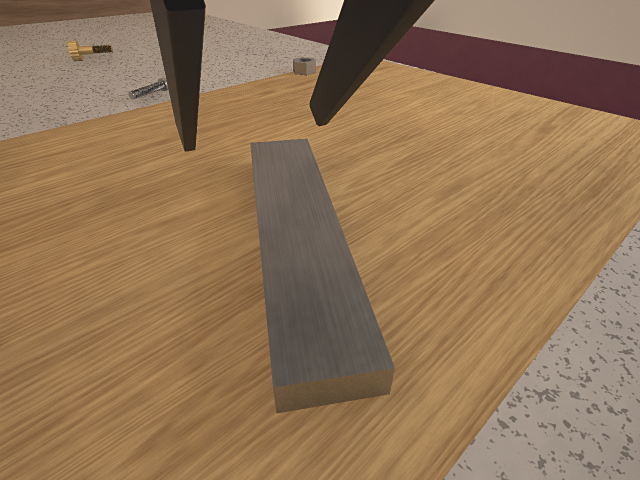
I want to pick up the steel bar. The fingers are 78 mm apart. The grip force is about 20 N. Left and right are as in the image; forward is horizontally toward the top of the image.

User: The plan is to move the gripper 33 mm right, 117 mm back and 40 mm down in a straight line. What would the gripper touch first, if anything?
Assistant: The table
